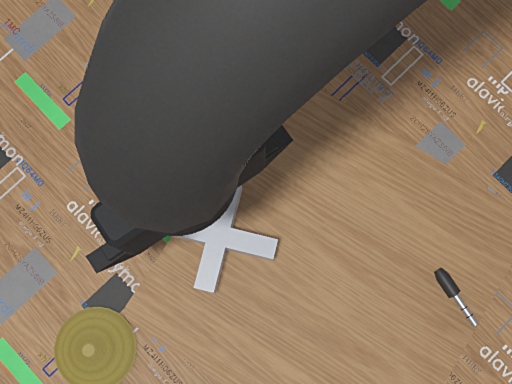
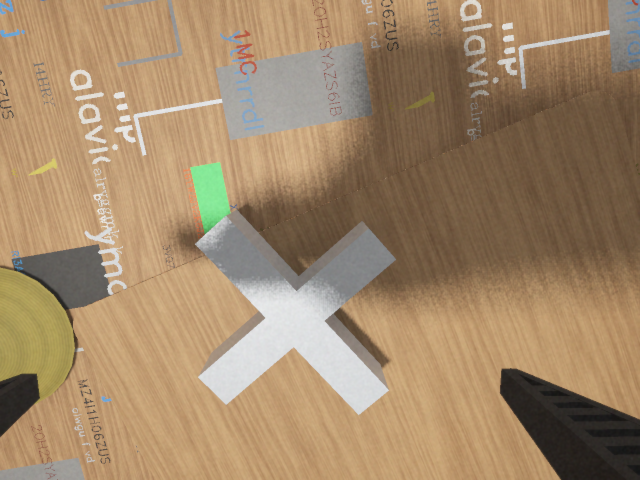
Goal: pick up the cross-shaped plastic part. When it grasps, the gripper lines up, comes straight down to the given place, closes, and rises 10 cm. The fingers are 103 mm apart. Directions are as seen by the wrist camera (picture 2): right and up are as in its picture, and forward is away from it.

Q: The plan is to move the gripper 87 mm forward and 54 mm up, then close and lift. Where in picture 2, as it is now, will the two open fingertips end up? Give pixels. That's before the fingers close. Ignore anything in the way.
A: [171, 188] and [415, 186]

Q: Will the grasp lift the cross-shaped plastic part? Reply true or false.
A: false
